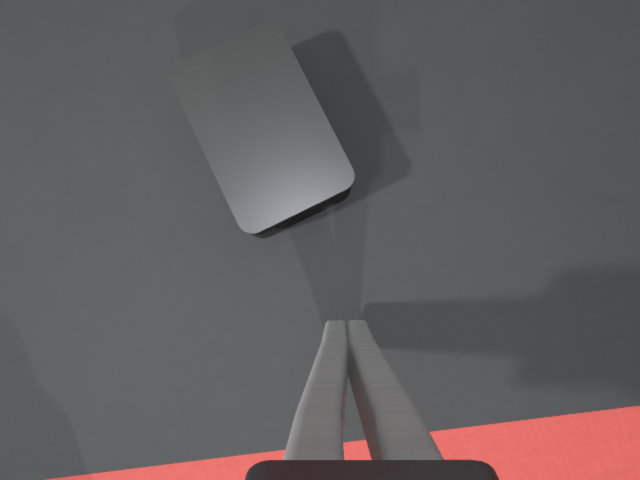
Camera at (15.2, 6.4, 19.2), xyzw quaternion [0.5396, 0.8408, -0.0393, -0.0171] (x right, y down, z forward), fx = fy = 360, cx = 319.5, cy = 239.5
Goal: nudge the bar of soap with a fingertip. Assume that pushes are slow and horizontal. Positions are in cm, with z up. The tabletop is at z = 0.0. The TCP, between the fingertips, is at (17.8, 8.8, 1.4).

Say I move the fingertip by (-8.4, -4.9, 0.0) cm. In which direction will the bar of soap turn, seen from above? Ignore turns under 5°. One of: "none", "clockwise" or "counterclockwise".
counterclockwise
